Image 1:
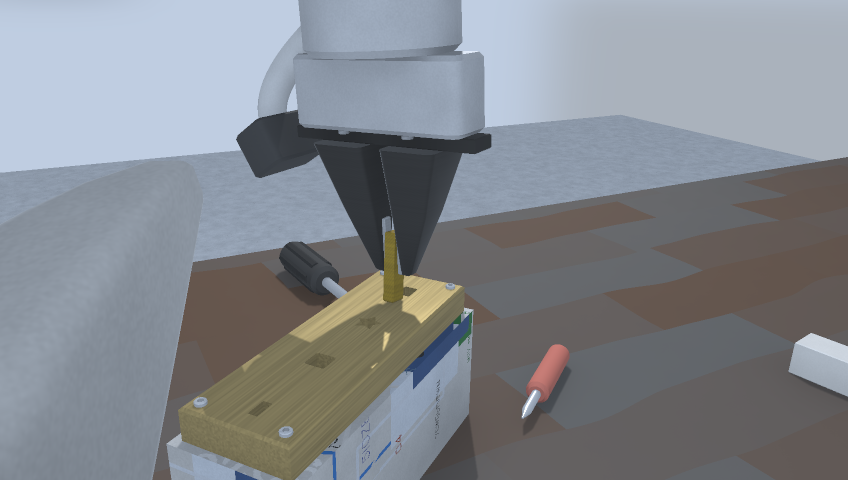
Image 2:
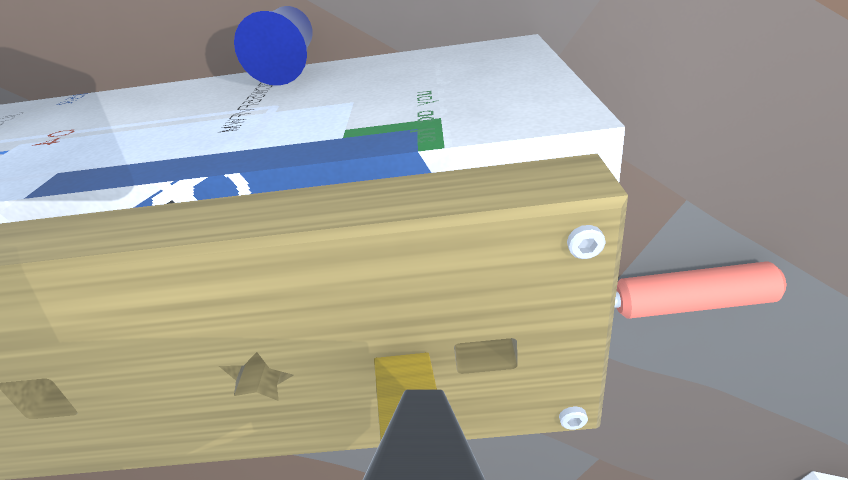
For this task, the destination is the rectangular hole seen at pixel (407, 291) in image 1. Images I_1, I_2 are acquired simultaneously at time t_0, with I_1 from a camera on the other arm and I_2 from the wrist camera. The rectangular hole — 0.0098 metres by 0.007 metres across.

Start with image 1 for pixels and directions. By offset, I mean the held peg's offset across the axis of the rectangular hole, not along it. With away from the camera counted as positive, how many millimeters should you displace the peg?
11.6 mm
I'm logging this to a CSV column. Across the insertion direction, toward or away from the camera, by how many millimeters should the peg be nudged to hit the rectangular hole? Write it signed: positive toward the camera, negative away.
-11.6
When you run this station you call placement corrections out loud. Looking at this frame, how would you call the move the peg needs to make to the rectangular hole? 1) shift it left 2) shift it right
2
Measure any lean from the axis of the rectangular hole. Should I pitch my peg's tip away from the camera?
Yes.
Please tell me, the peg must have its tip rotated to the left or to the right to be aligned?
To the right.
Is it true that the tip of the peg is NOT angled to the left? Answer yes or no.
no
